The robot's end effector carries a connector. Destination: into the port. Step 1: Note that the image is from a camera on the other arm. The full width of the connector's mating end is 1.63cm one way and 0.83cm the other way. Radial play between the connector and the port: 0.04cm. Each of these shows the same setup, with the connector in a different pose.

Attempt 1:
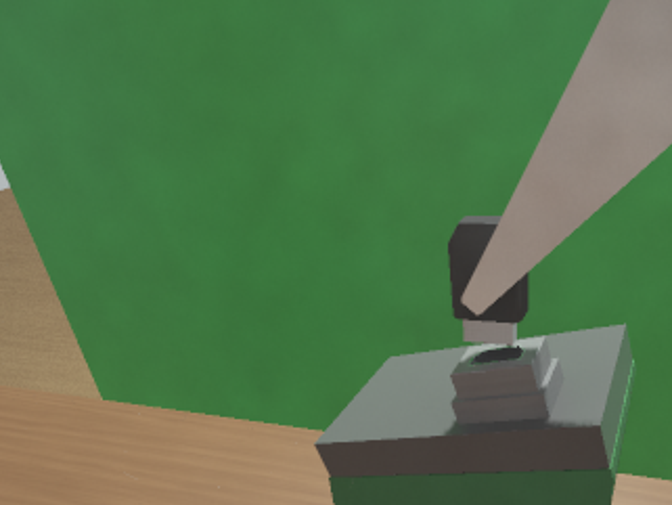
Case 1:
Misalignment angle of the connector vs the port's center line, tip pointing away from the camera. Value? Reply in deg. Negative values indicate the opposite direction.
5
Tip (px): x=491, y=338

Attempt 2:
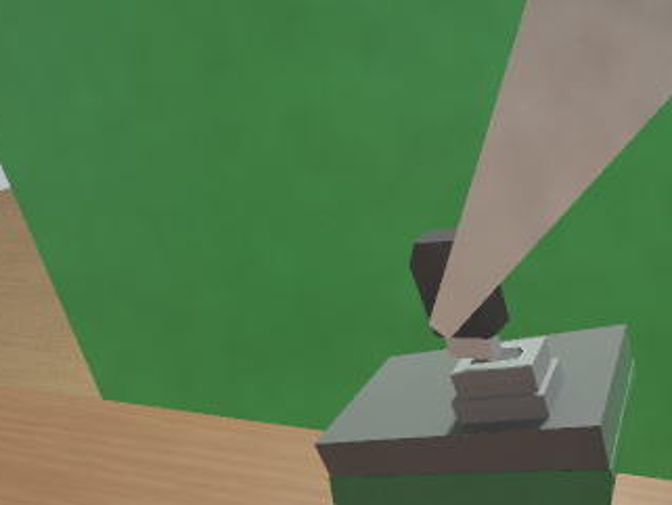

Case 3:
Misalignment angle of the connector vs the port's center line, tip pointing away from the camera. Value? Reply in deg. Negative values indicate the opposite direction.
6
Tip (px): x=479, y=351

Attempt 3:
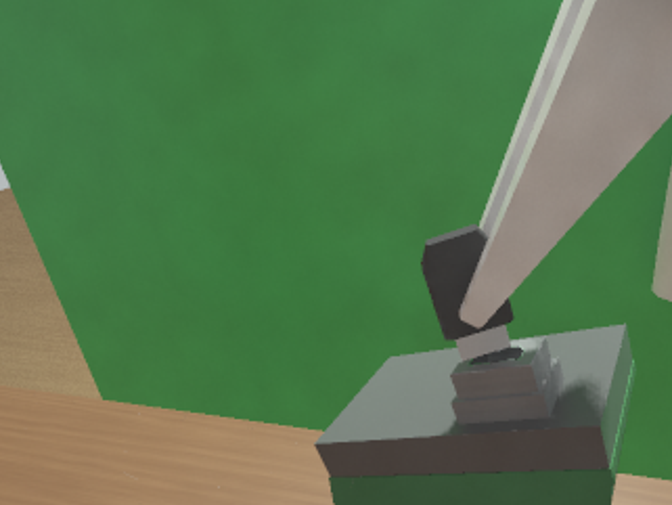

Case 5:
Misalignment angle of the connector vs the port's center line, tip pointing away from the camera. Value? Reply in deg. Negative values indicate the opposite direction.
1
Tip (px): x=485, y=349

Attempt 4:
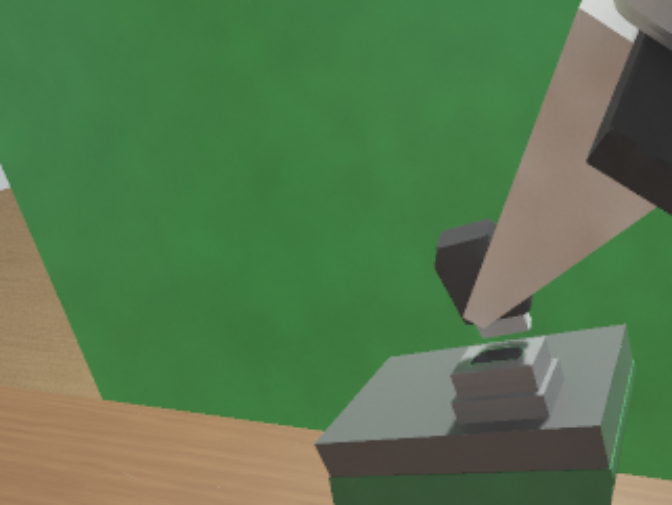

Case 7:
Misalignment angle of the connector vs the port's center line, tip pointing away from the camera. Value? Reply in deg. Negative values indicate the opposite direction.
19
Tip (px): x=507, y=325

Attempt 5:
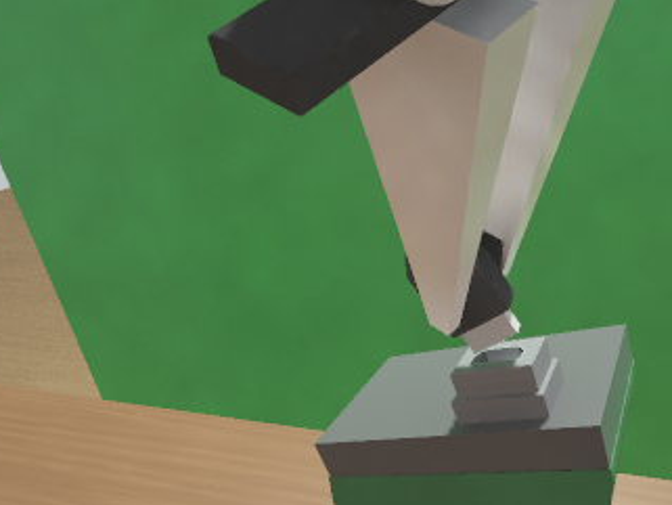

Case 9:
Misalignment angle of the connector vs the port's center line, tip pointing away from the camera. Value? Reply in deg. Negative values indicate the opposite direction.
-1
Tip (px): x=498, y=337

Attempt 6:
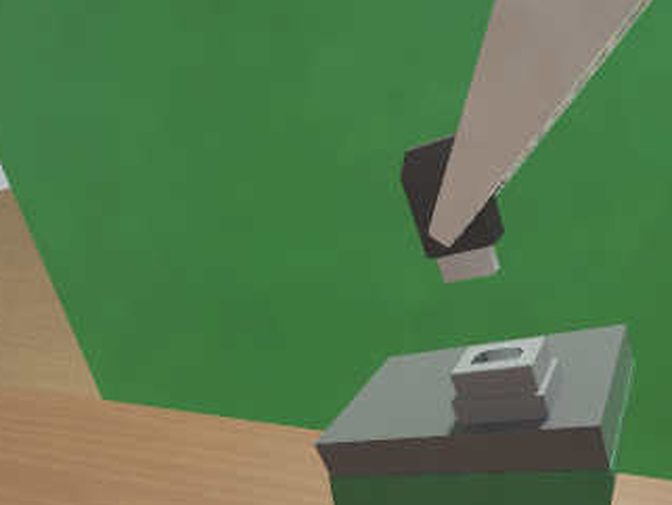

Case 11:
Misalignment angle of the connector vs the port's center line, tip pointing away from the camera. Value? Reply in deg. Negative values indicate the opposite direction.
0
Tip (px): x=473, y=273

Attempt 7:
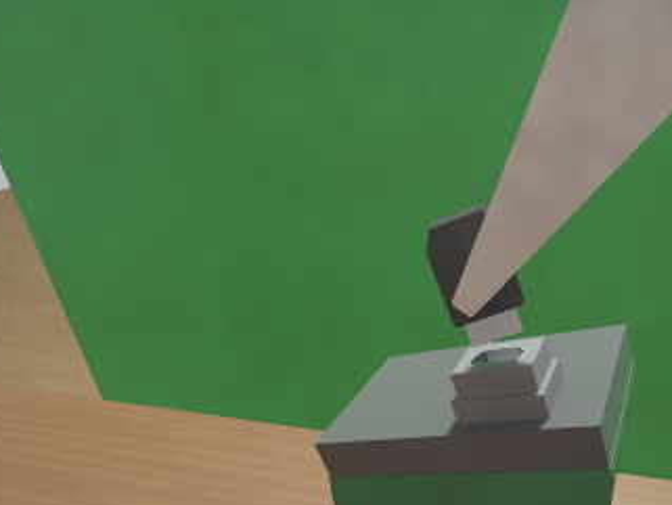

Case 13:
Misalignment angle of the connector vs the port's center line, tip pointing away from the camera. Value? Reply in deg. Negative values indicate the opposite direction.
1
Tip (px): x=496, y=334

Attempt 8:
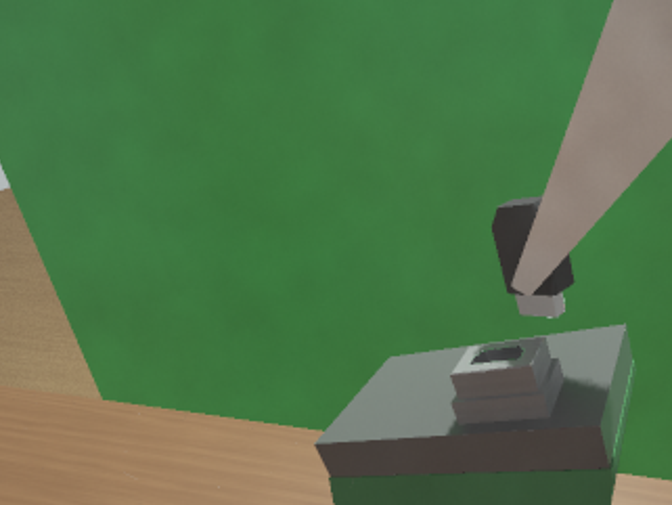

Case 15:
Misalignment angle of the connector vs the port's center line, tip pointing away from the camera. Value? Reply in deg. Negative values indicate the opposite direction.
0
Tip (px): x=545, y=311
